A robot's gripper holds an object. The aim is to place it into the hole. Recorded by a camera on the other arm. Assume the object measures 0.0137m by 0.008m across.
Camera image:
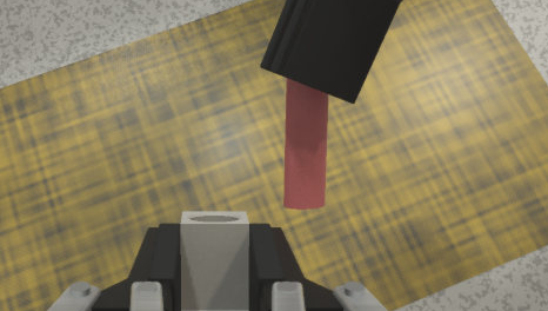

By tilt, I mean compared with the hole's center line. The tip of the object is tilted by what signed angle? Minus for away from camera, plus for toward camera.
-4°

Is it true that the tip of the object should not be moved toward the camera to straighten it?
No

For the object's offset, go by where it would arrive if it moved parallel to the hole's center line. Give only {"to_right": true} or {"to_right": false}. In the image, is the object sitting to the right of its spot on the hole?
{"to_right": true}

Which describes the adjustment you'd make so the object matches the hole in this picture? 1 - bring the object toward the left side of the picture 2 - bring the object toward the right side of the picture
1

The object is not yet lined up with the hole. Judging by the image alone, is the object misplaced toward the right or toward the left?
Toward the right

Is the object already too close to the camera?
No

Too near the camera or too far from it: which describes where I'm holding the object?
Too far from it.
